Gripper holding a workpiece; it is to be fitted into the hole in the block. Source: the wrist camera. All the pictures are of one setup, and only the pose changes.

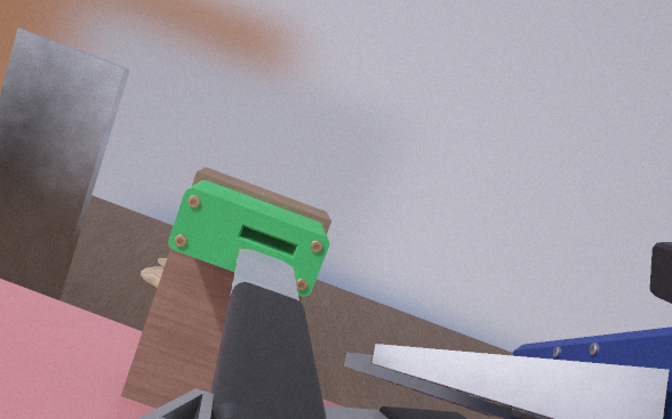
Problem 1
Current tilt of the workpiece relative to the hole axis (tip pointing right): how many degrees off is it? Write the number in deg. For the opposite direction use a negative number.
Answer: -1
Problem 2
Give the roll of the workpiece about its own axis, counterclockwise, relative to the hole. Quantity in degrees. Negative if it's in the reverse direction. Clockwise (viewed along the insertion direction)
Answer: 0
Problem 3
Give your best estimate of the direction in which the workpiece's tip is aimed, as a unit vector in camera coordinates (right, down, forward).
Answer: [0.00, -0.24, 0.97]

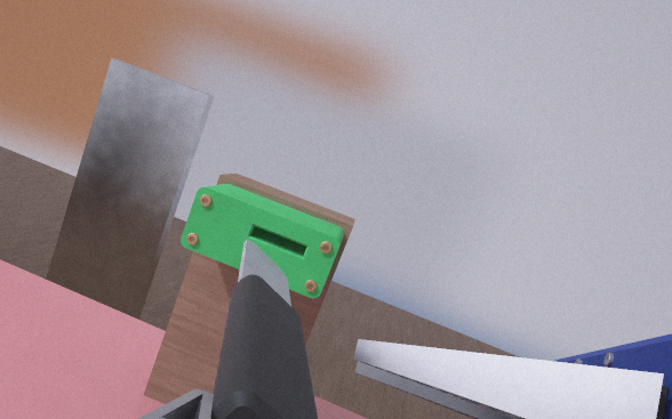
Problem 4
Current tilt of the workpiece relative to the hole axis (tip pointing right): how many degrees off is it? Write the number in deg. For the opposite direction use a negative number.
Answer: -9
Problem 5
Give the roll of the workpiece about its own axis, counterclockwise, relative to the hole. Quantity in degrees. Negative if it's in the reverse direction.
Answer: -25
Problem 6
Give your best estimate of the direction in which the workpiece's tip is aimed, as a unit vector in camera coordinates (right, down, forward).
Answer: [0.00, -0.24, 0.97]

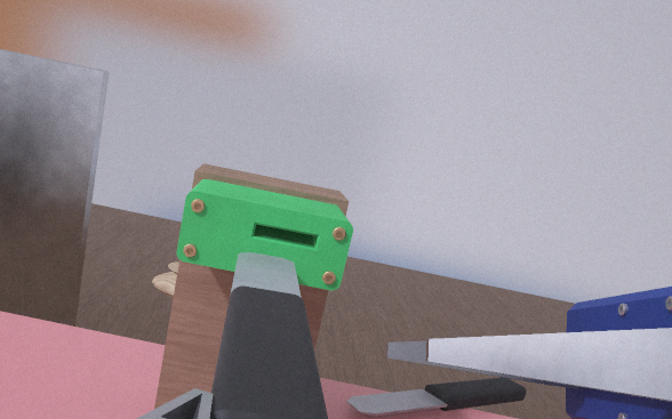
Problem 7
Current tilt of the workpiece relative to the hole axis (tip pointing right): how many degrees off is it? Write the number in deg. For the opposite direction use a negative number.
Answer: 0
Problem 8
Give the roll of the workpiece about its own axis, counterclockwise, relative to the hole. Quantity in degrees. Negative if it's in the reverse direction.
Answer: 2
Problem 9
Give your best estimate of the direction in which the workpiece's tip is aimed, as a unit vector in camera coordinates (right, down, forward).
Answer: [0.00, -0.24, 0.97]
